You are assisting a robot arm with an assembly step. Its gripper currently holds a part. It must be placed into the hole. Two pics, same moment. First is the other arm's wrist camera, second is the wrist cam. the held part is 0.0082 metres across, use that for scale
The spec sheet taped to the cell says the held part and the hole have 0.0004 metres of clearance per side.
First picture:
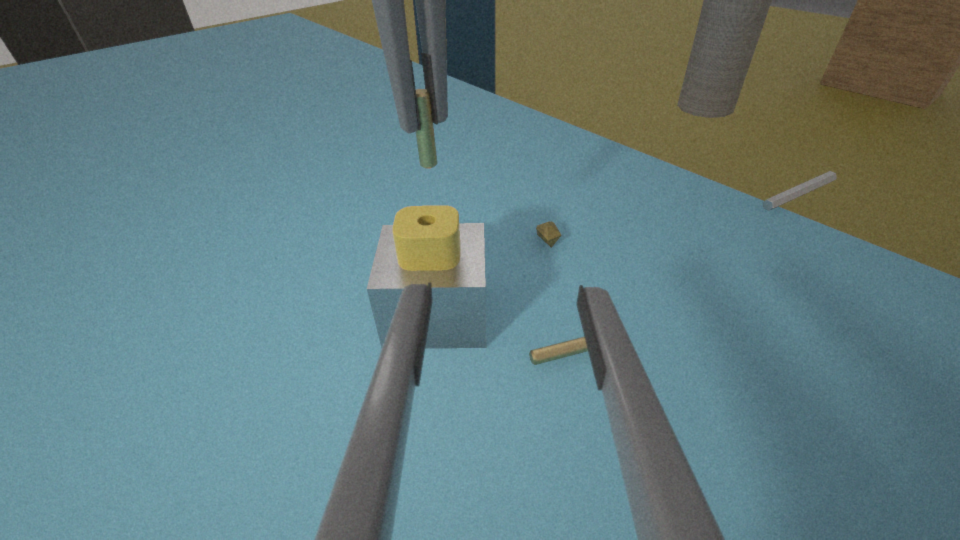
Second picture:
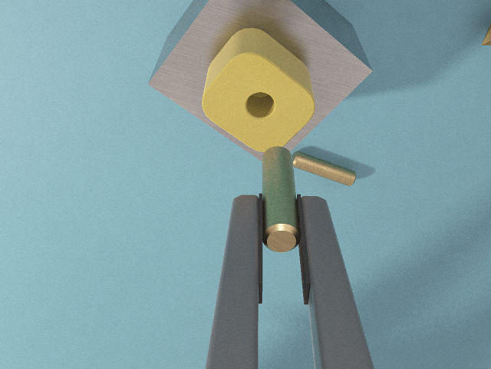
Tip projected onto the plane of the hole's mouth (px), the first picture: [434, 216]
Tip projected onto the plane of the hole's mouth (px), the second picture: [274, 106]
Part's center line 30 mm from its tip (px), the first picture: [420, 100]
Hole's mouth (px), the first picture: [426, 219]
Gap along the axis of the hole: 29 mm
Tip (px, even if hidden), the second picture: [277, 157]
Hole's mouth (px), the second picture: [260, 105]
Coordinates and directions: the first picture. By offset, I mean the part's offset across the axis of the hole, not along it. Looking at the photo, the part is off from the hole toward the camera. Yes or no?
No
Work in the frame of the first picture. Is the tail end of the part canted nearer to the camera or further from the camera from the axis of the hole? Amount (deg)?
Further, 2°
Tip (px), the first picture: [429, 165]
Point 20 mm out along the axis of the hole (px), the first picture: [422, 184]
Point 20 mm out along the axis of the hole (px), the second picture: [260, 139]
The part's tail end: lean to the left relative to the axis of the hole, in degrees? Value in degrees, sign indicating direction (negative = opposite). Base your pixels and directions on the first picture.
1
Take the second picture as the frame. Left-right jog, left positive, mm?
4 mm
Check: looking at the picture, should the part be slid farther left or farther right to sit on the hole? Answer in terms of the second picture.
Farther left
